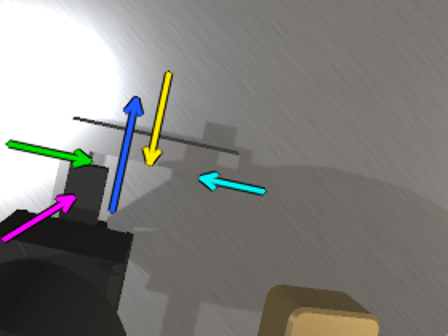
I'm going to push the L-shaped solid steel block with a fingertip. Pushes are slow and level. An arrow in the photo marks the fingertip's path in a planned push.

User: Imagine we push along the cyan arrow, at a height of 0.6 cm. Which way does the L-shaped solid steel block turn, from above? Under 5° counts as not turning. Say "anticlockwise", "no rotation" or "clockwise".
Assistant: no rotation
